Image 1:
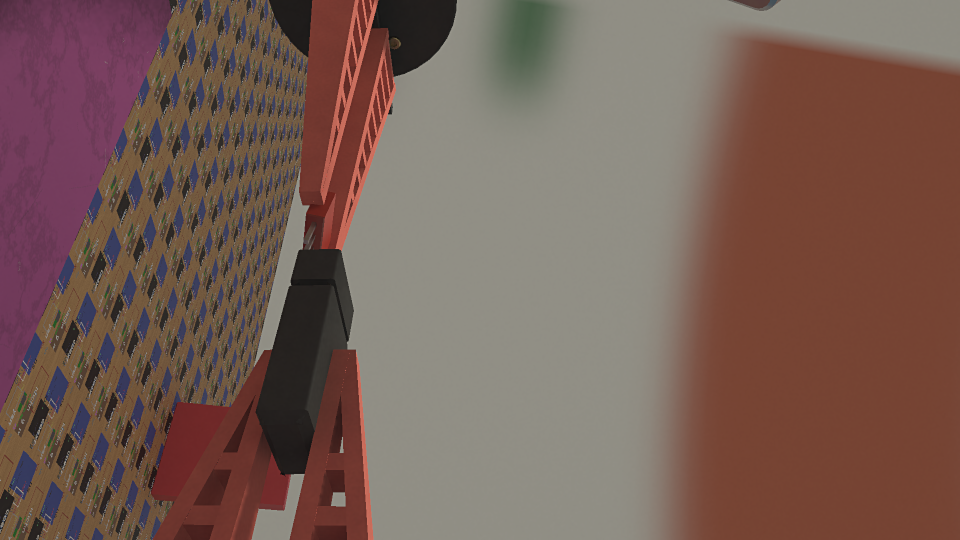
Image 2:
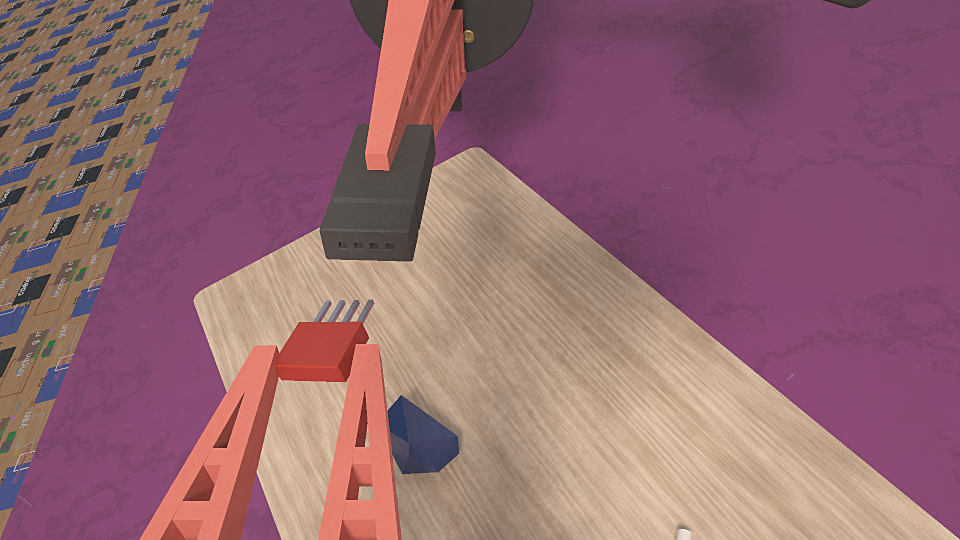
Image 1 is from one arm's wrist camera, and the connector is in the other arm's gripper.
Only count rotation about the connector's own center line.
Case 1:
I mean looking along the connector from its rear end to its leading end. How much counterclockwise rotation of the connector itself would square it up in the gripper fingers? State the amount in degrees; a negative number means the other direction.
-13
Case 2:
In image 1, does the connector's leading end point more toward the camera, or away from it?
toward
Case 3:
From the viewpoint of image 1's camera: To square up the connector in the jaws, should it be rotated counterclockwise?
yes
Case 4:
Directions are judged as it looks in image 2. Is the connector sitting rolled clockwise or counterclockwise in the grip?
counterclockwise
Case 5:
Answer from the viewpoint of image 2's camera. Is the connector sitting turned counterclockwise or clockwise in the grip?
counterclockwise
